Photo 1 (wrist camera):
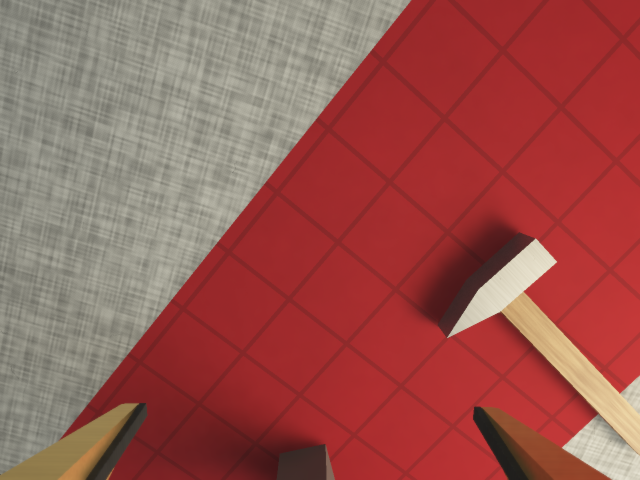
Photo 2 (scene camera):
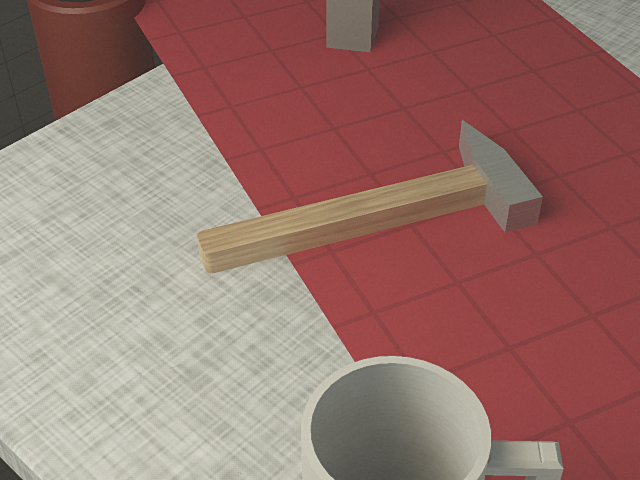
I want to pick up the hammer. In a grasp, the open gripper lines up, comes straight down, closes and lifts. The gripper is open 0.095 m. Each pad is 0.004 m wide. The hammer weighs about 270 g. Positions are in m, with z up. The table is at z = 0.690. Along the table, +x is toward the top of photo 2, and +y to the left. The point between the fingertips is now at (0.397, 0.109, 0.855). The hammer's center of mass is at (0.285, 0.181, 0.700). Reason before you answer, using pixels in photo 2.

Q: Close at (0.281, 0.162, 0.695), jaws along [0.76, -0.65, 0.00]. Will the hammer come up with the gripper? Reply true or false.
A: Open fingertips: (465, 237) and (551, 159)
Their height above the table: 0.005 m
Way in: clear.
The fingers overlap it by 0.017 m from their tips.
Width at the pads: 0.026 m
Once gripped, the pads press on it about 15° from head-on.
Weight: about 270 g
Center of mass: (479, 184), 0.018 m horizontally from the middle of where it's gripped
The pads can hold that.
Answer: true
